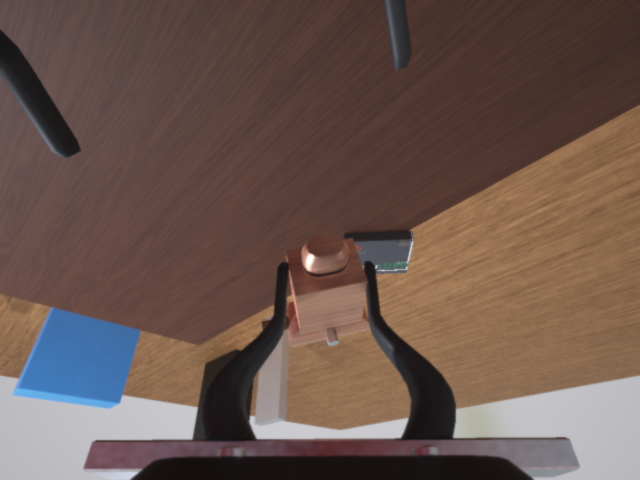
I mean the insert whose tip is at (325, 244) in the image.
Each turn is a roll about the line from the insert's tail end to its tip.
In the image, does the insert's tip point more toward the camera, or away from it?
Toward
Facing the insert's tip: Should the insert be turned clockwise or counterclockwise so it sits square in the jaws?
Clockwise
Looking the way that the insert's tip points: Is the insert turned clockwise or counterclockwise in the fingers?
Clockwise
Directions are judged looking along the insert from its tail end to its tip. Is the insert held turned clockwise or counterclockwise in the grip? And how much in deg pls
Clockwise, 12.7 deg
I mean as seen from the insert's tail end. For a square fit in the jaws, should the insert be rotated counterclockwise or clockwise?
Counterclockwise
